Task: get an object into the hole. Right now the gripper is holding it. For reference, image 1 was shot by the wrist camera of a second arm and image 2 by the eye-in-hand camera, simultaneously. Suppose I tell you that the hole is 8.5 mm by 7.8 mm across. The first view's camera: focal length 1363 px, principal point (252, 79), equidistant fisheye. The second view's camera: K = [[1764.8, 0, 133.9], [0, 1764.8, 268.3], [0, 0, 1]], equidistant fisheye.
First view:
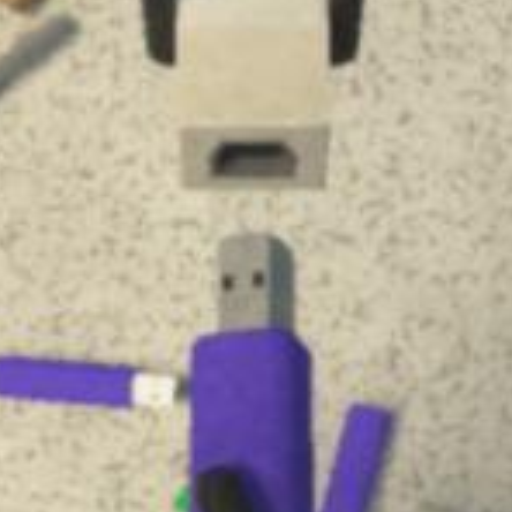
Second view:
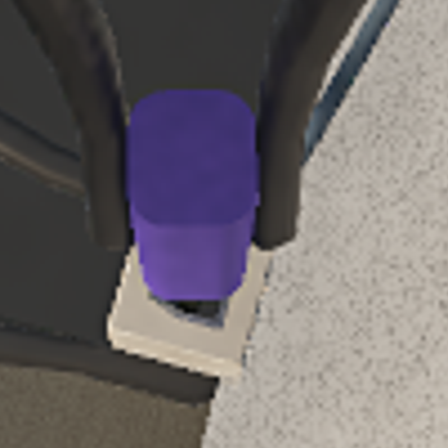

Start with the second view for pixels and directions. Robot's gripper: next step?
Roll the object 16° clockwise, as seen from its tail end. Then slide it straight in.
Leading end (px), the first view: (252, 246)
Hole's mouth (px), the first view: (252, 159)
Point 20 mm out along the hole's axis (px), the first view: (252, 320)
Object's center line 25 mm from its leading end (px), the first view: (252, 460)
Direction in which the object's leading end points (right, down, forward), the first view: [0.00, -0.86, 0.51]
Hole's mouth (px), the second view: (194, 279)
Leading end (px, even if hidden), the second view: (193, 263)
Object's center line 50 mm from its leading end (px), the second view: (192, 166)
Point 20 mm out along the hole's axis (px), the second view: (194, 249)
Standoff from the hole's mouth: 11.1 mm
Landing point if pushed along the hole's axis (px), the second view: (193, 279)
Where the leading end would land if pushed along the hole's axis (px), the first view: (252, 159)
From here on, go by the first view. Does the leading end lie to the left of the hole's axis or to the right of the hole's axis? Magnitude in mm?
0.0 mm
